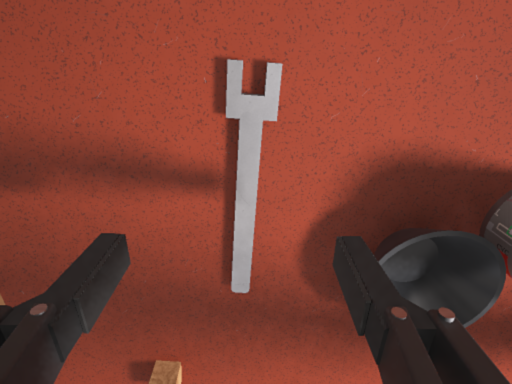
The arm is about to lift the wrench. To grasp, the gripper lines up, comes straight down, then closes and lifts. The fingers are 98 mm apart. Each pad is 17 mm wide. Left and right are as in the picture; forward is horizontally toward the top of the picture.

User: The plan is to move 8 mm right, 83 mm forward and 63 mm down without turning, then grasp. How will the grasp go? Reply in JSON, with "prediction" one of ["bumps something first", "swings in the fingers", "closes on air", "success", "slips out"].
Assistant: {"prediction": "success"}

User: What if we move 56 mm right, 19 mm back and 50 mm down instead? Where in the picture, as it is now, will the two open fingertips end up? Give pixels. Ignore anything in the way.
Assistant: [249, 228] and [398, 230]

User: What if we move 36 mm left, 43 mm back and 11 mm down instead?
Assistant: [84, 299] and [257, 301]
